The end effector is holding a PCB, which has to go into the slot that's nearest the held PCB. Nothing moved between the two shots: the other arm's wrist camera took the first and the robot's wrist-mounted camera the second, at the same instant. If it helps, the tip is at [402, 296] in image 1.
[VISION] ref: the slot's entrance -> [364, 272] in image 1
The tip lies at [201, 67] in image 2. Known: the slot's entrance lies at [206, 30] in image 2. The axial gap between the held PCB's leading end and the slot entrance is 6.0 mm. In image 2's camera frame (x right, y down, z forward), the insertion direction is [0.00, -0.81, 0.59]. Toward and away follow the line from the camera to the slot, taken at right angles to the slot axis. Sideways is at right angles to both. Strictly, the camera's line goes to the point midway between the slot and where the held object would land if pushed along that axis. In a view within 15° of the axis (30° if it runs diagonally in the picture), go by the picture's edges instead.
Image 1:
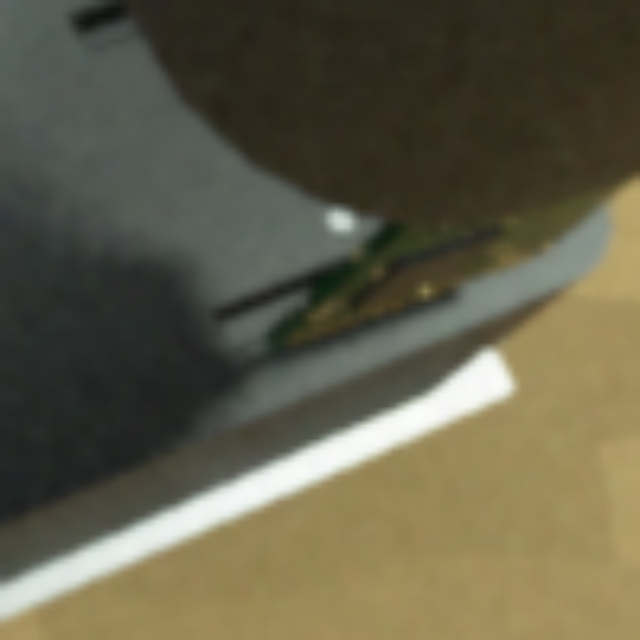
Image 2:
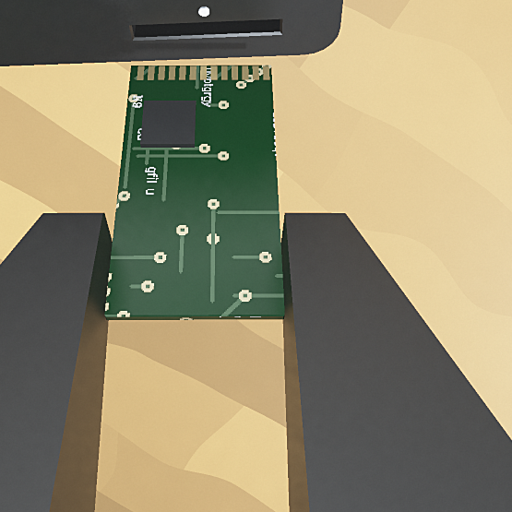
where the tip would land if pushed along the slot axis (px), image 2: [202, 45]
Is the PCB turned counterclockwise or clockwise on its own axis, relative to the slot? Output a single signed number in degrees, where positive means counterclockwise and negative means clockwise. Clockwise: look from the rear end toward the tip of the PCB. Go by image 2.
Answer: -3
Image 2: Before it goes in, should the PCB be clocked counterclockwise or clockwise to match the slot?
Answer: counterclockwise
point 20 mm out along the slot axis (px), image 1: [457, 186]
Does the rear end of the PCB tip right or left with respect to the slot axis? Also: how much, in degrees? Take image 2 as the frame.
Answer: 0°
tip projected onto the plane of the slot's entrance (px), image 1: [375, 320]
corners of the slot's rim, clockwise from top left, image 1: [216, 312], [488, 202], [505, 234], [233, 347]
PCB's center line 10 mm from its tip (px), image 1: [450, 255]
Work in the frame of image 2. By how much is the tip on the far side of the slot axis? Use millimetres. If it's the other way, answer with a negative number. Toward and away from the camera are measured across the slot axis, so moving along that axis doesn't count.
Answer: 4.2
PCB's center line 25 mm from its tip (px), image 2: [198, 172]
